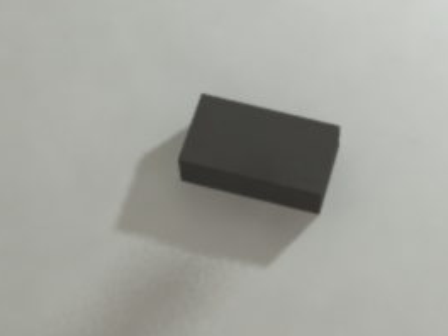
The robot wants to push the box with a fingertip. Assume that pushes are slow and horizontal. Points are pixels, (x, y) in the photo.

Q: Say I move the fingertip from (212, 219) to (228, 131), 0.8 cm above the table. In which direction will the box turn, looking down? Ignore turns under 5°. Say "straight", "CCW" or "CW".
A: CW
